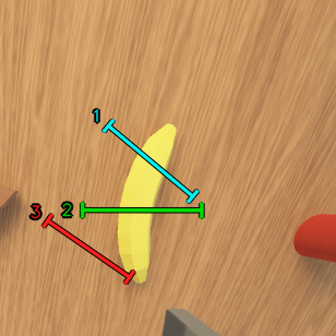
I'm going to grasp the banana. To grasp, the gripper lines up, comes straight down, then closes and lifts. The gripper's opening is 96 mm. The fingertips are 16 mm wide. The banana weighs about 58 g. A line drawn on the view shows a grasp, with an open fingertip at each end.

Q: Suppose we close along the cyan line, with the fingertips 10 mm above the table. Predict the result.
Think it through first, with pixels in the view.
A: Open fingertips: (108, 125) and (192, 196)
Way in: clear.
The fingers overlap it by 16 mm from their tips.
Width at the pads: 30 mm
Once gripped, the pads press on it about 10° from head-on.
Weight: about 58 g
Center of mass: (140, 210), 38 mm horizontally from the middle of where it's gripped
The pads can hold that.
Answer: It's held firmly, and lifts cleanly.
